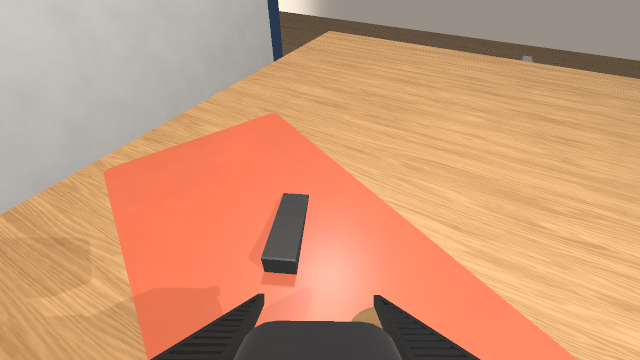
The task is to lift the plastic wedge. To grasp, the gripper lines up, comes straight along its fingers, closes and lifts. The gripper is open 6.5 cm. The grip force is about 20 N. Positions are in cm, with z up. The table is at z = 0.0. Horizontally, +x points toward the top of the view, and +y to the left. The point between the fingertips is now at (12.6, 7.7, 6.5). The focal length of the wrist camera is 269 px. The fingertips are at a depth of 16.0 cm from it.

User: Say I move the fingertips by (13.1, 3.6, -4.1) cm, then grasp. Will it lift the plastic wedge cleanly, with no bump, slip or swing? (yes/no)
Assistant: no

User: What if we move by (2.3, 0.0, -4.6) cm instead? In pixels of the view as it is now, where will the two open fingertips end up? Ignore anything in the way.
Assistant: (276, 293) and (360, 294)

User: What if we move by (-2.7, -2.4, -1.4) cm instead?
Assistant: (303, 357) and (419, 358)

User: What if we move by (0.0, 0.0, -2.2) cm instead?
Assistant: (269, 313) and (368, 314)

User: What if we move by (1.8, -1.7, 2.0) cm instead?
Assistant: (293, 254) and (402, 255)

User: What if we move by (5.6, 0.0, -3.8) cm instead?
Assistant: (280, 251) and (357, 252)

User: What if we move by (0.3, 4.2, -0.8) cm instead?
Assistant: (199, 299) and (304, 300)

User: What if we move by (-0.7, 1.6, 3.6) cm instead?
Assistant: (220, 281) and (353, 282)
